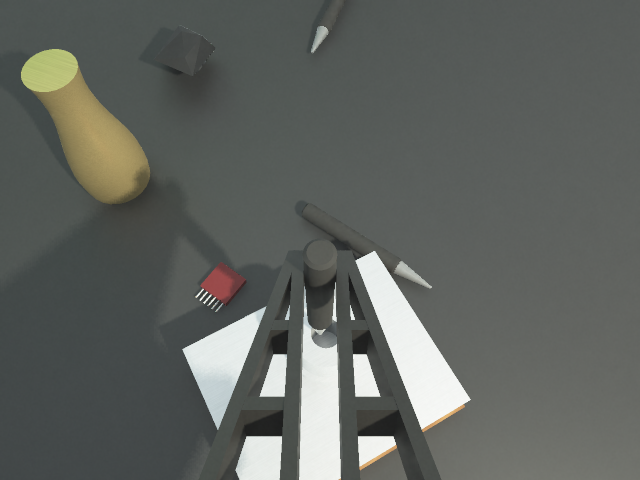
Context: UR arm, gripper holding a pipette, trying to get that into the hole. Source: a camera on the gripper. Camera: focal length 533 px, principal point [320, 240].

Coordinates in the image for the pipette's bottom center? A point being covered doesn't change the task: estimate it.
[319, 333]
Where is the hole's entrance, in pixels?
[326, 333]
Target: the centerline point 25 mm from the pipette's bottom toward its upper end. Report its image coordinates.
[319, 313]
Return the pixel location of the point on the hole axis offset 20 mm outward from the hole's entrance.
[326, 317]
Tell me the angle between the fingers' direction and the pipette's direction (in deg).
66.5°
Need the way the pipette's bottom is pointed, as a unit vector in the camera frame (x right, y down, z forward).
[0.00, 0.42, 0.91]
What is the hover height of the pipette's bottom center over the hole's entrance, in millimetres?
2 mm
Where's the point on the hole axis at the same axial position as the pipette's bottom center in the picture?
[326, 331]
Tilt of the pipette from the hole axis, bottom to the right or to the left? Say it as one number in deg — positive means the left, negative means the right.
0.0
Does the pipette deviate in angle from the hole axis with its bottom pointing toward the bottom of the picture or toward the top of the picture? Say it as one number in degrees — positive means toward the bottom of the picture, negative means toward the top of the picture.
-0.1
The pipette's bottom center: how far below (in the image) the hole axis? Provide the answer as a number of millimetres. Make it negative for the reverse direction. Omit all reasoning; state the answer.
1
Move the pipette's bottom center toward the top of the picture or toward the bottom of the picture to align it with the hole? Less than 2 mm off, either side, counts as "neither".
neither
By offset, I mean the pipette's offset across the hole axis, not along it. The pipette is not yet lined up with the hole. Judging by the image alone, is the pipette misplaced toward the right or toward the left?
Toward the left
